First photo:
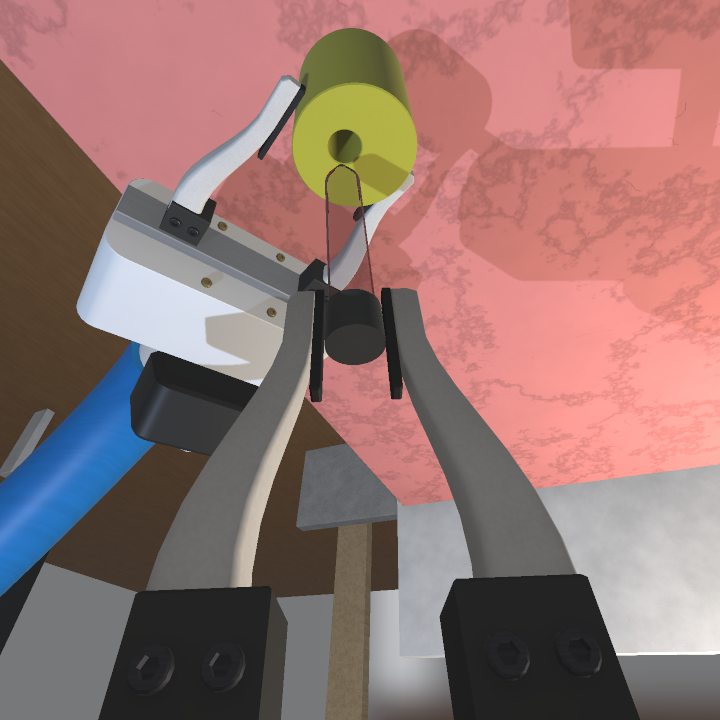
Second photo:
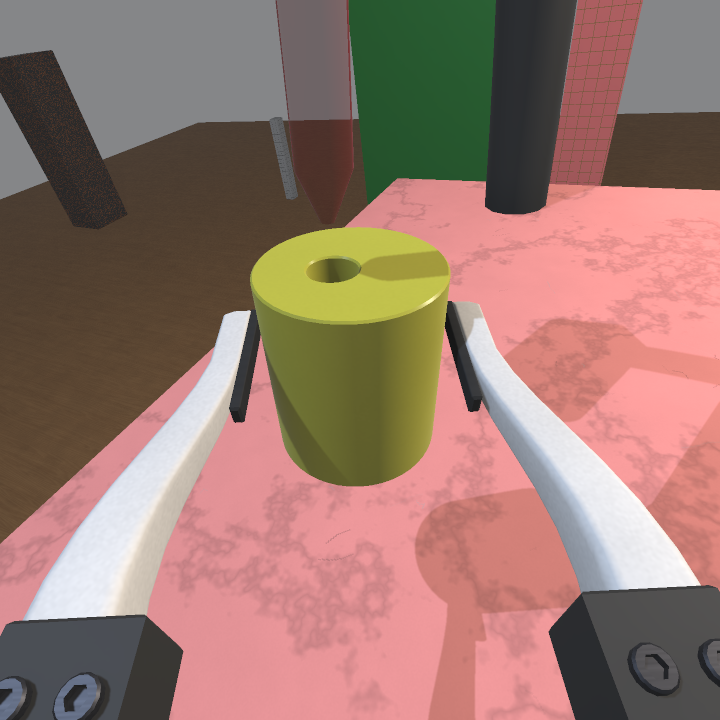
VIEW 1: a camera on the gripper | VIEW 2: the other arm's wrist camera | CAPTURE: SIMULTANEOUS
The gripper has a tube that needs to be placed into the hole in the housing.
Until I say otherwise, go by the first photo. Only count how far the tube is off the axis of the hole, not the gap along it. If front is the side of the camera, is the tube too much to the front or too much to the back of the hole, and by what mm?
Too much to the back, 1.3 mm.

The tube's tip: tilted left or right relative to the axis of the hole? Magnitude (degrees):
2 deg left

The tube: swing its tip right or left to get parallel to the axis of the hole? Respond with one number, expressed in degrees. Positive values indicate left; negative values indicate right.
-2

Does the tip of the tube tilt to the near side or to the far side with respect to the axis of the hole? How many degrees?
2 deg to the far side

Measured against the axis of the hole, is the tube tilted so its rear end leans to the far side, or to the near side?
near side
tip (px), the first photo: (341, 168)
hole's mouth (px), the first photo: (344, 147)
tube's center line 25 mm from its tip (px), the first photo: (344, 208)
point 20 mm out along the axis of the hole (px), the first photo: (345, 178)
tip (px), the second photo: (327, 221)
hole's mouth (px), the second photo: (332, 268)
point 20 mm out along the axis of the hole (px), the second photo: (325, 176)
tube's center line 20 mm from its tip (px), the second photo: (319, 110)
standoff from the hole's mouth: 11.5 mm
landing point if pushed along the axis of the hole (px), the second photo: (331, 272)
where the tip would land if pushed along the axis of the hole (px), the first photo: (341, 150)
